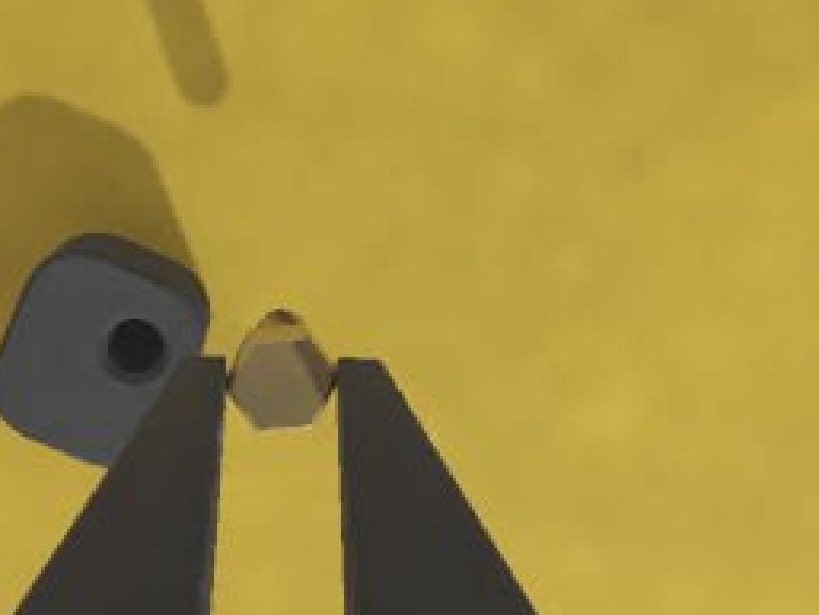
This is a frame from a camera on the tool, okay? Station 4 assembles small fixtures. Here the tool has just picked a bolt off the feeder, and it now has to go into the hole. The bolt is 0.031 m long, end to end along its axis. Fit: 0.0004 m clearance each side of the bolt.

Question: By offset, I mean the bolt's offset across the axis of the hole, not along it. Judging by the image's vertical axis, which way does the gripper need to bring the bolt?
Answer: Down
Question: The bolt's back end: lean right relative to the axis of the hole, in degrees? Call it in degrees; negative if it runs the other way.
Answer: 0
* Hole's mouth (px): [134, 348]
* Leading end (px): [281, 335]
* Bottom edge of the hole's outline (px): [134, 375]
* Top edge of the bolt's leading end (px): [281, 309]
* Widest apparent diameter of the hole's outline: 57 px
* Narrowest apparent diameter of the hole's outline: 54 px
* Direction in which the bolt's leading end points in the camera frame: [0.00, -0.19, 0.98]
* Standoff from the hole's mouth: 10.0 mm
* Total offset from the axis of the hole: 28.4 mm
